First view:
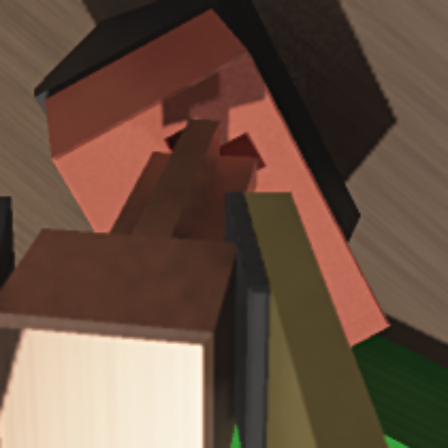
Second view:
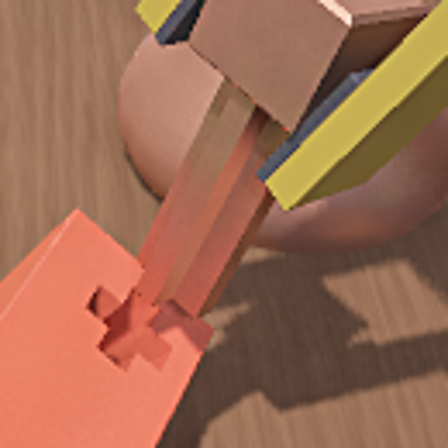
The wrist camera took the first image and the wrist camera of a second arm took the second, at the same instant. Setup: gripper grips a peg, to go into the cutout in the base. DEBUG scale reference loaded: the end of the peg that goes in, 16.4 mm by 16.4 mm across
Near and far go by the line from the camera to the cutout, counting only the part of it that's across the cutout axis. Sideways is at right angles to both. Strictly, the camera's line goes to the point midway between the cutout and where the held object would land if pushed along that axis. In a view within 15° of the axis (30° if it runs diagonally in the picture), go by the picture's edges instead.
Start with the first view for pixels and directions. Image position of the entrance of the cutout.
(207, 175)

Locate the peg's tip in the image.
(205, 166)

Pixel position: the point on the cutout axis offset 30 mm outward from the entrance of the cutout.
(243, 247)

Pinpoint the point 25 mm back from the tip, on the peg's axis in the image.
(177, 235)

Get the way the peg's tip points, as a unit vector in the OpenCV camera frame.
[0.21, -0.31, 0.93]

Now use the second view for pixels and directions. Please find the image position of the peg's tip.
(171, 289)

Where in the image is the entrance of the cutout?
(130, 327)

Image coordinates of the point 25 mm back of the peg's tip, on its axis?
(224, 188)

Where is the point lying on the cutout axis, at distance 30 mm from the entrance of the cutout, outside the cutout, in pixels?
(229, 251)

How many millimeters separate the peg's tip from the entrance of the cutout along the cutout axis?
9 mm

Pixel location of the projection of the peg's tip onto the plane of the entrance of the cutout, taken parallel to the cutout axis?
(142, 311)

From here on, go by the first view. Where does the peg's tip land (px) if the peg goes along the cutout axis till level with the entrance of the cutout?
(195, 147)

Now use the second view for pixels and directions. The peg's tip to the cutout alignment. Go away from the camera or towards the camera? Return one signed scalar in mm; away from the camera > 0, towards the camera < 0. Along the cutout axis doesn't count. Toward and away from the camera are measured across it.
-5

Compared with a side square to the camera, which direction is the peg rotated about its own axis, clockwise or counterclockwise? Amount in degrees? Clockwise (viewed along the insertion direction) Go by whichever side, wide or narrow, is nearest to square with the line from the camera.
27° clockwise

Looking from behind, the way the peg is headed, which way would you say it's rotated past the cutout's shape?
Clockwise.

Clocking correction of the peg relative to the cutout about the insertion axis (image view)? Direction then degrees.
CCW 27 deg

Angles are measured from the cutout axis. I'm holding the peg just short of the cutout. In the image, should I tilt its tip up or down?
Up
